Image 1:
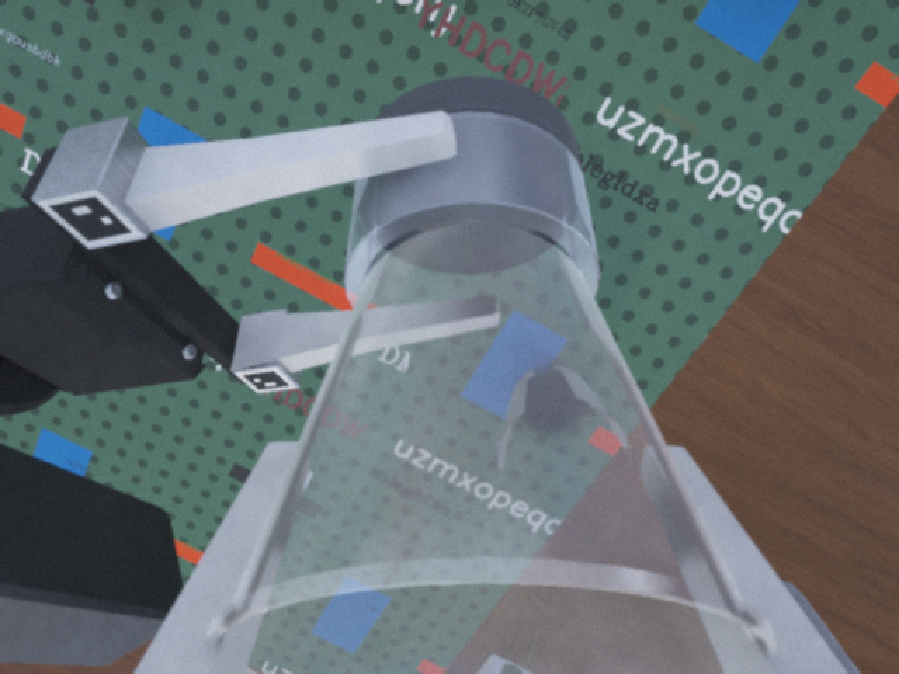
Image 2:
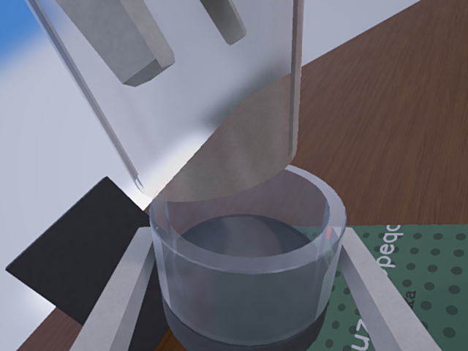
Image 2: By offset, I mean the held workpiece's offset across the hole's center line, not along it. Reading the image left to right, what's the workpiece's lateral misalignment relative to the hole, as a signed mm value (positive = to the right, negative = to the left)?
-10.5 mm
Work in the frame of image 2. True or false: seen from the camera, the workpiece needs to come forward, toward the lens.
True
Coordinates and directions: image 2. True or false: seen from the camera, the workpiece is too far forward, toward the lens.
False
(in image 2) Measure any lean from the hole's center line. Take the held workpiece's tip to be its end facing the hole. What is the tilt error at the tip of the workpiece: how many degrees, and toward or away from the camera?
2° toward the camera
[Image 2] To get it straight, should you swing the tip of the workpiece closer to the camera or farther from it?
farther
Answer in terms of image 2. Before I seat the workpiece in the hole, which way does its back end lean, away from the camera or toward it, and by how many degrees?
Away from the camera, by 2 degrees.
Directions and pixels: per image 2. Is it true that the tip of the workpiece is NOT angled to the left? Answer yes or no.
yes
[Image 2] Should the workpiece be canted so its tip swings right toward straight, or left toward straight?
Left
